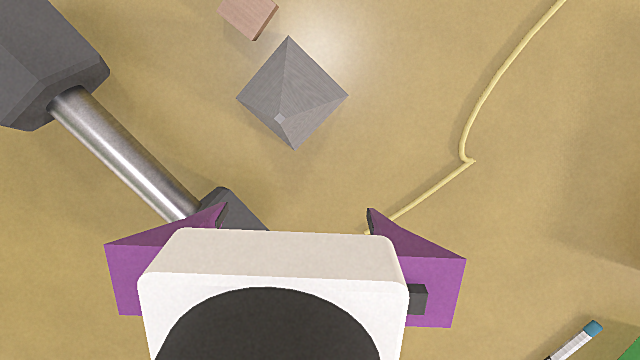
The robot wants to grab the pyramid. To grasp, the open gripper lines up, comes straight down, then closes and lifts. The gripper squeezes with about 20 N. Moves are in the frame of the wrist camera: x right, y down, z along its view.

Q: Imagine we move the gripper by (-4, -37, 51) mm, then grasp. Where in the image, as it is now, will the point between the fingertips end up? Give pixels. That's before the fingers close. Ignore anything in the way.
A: (297, 146)

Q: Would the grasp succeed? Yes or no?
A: No
